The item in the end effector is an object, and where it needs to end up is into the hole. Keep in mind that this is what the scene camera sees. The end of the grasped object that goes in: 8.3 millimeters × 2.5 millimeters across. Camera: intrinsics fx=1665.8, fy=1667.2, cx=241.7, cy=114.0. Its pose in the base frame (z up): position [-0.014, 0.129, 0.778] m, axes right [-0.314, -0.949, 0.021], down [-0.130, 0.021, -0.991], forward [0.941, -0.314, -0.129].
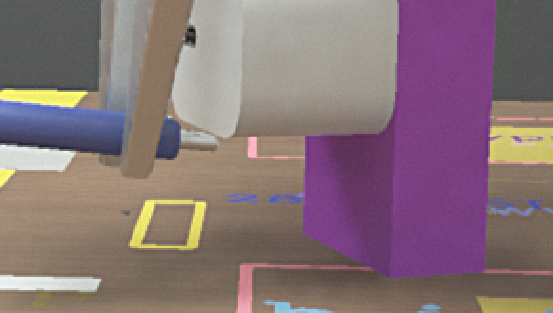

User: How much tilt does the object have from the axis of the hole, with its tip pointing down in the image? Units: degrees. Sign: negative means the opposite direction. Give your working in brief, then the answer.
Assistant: Tip at [210, 141]
30 mm back along its center line: [38, 125]
If it were straight, that would be at [36, 147]
The difference has a component of 21.9 px up in the image
At about 6.12 px/mm, that's 21.9 / 6.12 = 3.6 mm
Its back end leans asin(3.6 / 30) = 7° that way, so its tip points down in the image
Answer: +7
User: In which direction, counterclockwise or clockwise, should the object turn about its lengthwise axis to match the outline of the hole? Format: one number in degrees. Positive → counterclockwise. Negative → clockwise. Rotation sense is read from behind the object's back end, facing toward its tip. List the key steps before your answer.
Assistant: Across its tip, its midline runs from [209, 149] to [211, 134]
Matched to the hole, that would run from [209, 149] to [211, 134]
So it's rolled about 0°
Answer: 0
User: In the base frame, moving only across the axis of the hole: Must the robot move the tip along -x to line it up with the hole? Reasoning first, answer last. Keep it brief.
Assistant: Move down in the image ≈ -19.3 mm, along [-0.12, 0.00, -0.99]
Move farther from the camera ≈ 34.9 mm, along [0.99, 0.03, -0.12]
x: -19.3 × -0.12 + 34.9 × 0.99 = 36.9 mm
Answer: no
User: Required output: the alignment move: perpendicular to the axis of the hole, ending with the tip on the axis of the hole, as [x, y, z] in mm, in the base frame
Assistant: [36.9, 1.1, 15.0]
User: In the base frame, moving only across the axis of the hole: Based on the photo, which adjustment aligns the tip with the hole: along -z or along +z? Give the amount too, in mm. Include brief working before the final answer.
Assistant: Move down in the image ≈ -19.3 mm, along [-0.12, 0.00, -0.99]
Move farther from the camera ≈ 34.9 mm, along [0.99, 0.03, -0.12]
z: -19.3 × -0.99 + 34.9 × -0.12 = 14.9 mm
Answer: +z, 14.9 mm
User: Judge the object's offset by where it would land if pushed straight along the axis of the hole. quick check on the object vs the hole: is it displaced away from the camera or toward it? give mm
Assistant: toward the camera, 34.9 mm
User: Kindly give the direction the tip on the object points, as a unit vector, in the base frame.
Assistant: [0.04, -0.99, -0.12]
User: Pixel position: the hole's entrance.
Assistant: [188, 34]
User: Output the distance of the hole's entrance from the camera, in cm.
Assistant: 31.9 cm
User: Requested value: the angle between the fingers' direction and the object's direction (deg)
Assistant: 90°
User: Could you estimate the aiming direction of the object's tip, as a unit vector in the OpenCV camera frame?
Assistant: [0.93, 0.09, 0.36]
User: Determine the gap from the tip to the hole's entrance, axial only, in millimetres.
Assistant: 8.0 mm
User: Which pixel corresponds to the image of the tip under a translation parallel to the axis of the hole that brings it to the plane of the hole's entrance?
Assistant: [254, 140]
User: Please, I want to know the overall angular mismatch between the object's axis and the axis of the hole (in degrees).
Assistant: 7°
